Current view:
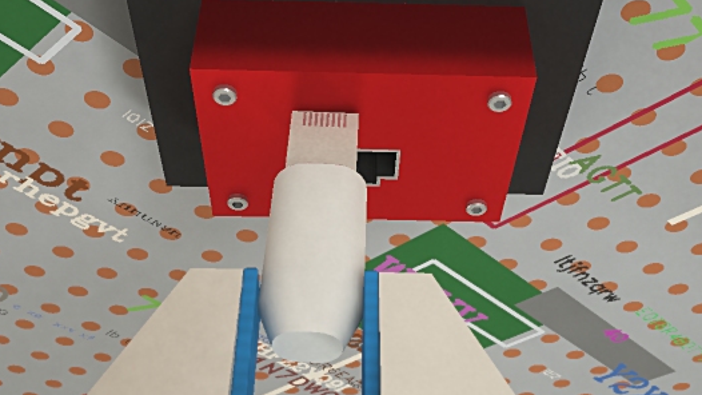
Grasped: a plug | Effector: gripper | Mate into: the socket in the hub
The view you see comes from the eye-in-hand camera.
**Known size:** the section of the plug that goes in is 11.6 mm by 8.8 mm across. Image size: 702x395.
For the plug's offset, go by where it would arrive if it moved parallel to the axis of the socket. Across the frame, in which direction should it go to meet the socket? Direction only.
right

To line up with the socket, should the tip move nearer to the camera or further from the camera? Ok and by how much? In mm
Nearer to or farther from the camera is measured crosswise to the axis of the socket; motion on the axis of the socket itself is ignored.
11.2 mm further

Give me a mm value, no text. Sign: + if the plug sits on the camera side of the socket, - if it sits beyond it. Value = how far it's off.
11.2

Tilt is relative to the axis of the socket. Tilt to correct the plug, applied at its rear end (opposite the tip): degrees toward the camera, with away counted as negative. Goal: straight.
-6°

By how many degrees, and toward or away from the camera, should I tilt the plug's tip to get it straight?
6 degrees, toward the camera.

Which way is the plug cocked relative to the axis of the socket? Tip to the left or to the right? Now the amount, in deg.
1° right

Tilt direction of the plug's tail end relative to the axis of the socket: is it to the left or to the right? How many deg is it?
1° left
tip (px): [325, 125]
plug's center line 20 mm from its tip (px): [318, 208]

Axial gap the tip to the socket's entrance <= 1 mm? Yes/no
yes
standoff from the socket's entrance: 0.6 mm
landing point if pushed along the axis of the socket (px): [325, 122]
